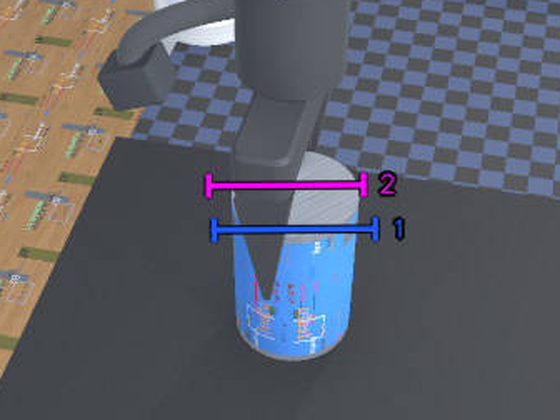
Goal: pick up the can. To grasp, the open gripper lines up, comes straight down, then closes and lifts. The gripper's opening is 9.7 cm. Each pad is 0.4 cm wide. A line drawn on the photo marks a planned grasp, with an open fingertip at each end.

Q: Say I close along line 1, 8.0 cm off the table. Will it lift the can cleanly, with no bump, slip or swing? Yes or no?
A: Yes
